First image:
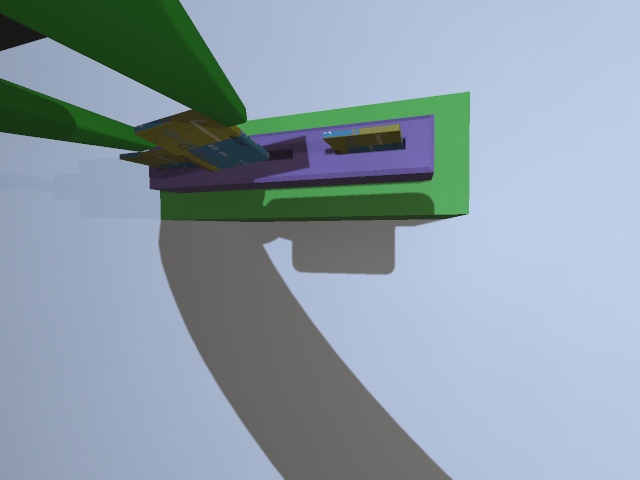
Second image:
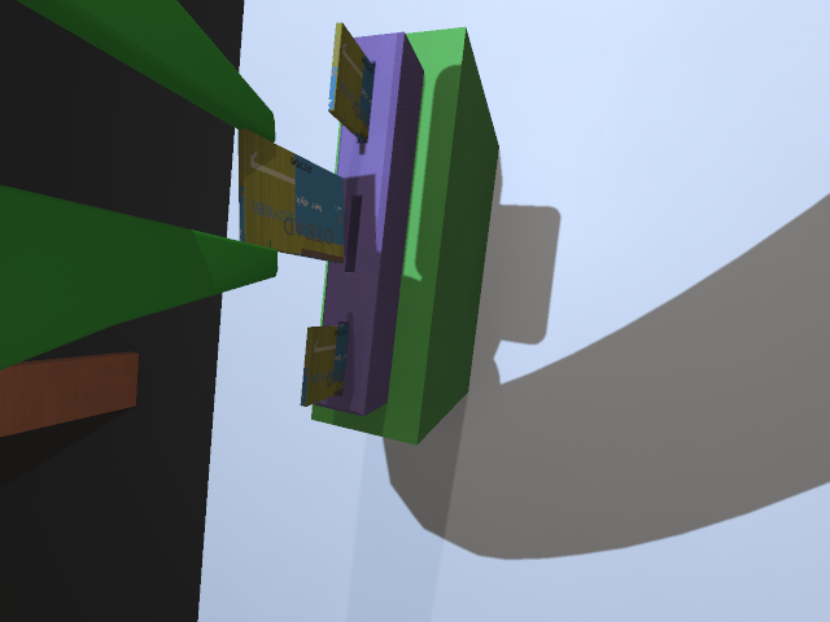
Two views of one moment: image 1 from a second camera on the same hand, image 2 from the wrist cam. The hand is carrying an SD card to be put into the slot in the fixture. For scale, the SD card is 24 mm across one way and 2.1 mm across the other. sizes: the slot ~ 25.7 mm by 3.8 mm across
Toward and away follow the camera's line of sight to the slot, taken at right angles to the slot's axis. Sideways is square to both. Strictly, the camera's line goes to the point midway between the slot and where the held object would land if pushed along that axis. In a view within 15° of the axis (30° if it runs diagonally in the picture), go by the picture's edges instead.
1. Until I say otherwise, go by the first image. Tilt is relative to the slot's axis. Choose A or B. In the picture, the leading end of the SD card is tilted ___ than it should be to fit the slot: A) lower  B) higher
A

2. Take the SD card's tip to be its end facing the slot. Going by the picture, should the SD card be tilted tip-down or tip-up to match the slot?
tip-up

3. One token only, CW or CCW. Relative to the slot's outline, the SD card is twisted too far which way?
CCW

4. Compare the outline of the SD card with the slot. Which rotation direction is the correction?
Clockwise

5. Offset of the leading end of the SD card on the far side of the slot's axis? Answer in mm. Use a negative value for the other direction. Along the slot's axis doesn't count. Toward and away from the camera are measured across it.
-3.0

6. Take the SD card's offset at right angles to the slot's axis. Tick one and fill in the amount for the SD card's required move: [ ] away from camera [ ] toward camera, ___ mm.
Away from camera, 3.0 mm

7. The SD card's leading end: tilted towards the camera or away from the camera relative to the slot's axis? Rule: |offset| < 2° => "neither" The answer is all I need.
Towards
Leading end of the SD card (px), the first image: (239, 163)
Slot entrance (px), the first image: (263, 156)
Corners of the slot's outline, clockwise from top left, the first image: (236, 153), (292, 148), (292, 158), (236, 162)
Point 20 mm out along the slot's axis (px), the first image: (236, 143)
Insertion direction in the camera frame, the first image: [0.31, -0.03, 0.95]
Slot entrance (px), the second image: (352, 234)
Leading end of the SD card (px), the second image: (341, 221)
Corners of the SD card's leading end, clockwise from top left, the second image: (337, 179), (343, 178), (344, 262), (338, 263)
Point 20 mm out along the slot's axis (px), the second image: (318, 220)
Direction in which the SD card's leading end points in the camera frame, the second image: [0.45, -0.02, 0.89]
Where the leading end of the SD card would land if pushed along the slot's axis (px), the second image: (370, 234)
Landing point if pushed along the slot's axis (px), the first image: (264, 172)

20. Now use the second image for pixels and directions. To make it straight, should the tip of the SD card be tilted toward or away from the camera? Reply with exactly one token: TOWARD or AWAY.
AWAY

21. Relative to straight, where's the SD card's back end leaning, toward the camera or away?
It's leaning away from the camera.

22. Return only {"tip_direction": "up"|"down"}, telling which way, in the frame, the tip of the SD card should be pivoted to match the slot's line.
{"tip_direction": "down"}

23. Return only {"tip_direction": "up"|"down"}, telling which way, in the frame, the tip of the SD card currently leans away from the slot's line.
{"tip_direction": "up"}
